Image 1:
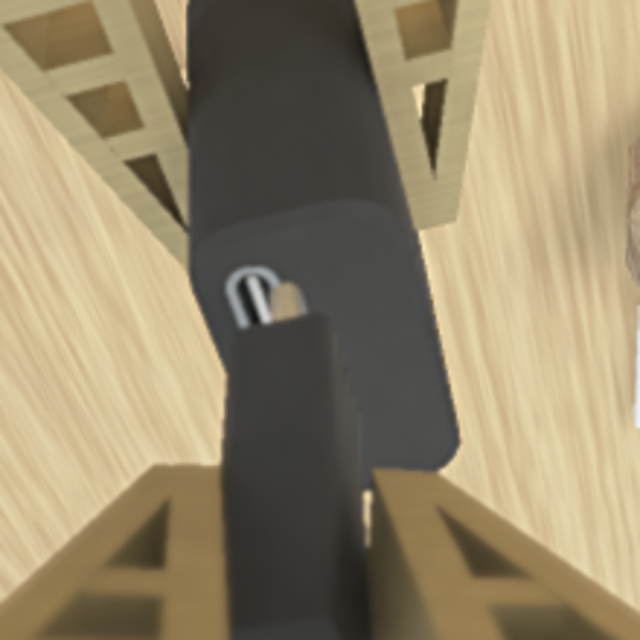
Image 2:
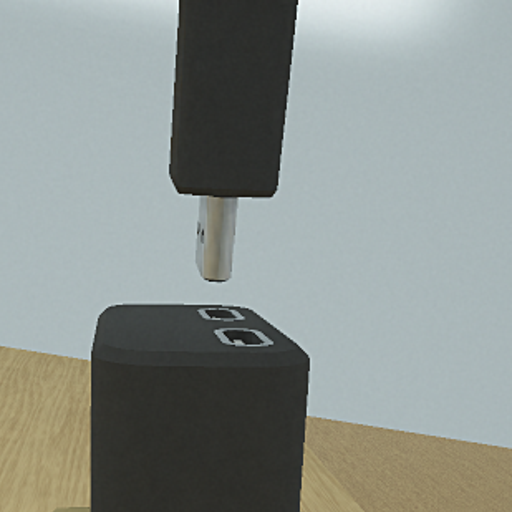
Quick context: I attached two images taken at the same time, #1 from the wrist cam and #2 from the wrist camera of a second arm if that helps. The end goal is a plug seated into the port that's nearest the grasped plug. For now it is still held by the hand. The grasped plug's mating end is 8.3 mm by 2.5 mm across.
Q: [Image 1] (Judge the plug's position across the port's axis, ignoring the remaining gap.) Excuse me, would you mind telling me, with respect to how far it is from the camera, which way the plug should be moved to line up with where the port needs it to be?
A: Farther from the camera
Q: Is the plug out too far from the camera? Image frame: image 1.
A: No
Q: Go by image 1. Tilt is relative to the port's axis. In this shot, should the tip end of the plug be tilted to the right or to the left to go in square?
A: It should be tilted to the left.
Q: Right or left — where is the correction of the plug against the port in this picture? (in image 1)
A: Left
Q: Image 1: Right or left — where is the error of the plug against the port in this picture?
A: Right
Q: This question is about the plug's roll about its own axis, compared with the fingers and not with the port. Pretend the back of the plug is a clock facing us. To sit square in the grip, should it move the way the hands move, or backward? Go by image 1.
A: It should move the way the hands move, 18°.
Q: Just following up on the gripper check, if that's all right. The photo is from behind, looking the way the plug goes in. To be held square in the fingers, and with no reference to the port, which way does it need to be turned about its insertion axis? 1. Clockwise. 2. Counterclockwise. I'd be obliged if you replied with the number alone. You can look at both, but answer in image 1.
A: 1
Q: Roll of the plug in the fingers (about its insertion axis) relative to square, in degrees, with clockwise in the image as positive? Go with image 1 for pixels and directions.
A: -18°
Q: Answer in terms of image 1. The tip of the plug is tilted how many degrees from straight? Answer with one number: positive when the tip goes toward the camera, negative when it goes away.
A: -8°
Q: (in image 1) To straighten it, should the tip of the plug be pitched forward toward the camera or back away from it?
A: The tip should be pitched forward toward the camera.
